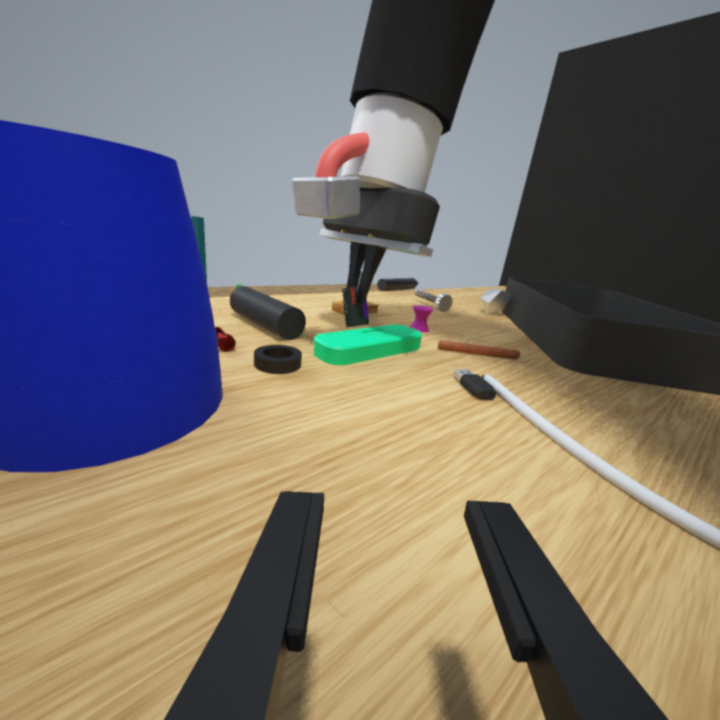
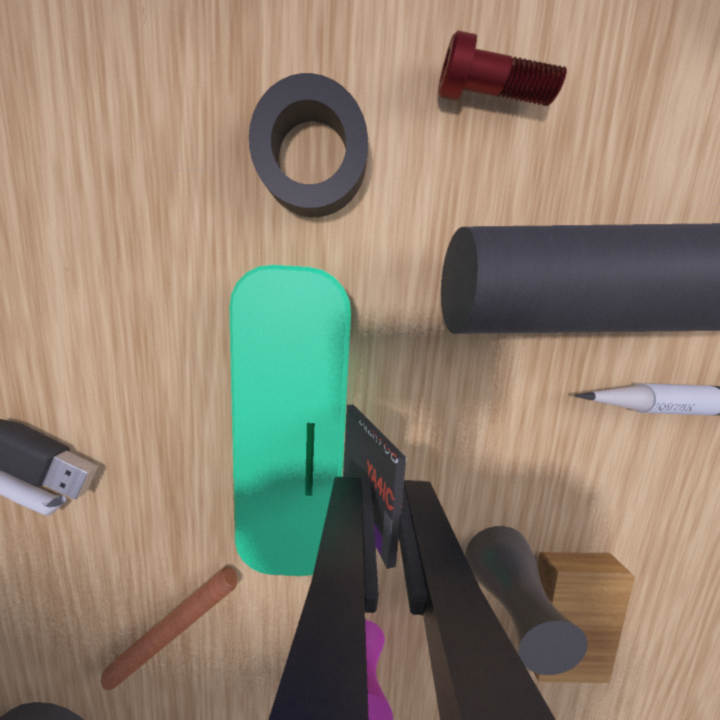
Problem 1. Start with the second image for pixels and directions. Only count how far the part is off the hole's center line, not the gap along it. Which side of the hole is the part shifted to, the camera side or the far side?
The camera side, 8.3 mm.

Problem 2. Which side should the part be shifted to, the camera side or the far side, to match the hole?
The far side, 8.3 mm.

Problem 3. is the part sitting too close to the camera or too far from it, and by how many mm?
too close to the camera, 8.3 mm

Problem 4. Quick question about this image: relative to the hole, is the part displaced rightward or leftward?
It's displaced rightward.

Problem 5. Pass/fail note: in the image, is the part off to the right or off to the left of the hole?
Off to the right

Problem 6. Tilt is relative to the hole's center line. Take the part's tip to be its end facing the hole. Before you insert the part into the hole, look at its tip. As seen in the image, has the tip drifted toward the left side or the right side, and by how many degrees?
The left side, 18 degrees

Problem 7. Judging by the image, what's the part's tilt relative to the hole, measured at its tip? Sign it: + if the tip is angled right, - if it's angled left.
-18°

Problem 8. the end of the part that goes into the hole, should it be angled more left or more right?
right
